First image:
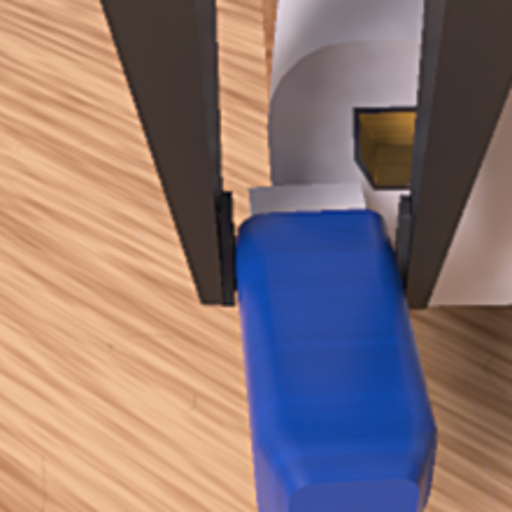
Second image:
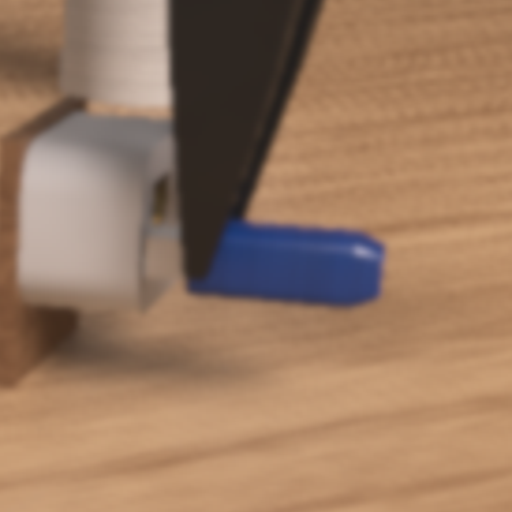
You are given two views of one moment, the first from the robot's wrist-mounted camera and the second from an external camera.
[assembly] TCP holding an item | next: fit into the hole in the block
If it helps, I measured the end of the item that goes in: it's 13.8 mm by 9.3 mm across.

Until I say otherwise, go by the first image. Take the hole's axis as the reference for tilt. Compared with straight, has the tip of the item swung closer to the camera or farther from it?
closer
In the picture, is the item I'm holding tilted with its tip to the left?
Yes
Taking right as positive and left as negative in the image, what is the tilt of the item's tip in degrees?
-7°
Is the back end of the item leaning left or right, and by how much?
Right, 7°
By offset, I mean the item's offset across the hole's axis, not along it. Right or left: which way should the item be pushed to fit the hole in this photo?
It should be pushed to the right.
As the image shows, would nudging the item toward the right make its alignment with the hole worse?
No
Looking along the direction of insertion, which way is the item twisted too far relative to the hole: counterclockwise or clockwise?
clockwise
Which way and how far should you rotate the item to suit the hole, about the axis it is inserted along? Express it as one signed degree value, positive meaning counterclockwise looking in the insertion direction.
+3°
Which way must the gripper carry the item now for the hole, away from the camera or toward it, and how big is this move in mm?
Toward the camera, 8.2 mm.
